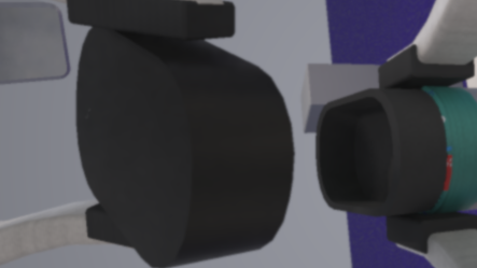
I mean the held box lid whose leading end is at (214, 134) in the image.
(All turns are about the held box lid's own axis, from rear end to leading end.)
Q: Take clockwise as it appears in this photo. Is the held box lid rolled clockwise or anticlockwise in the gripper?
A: Clockwise
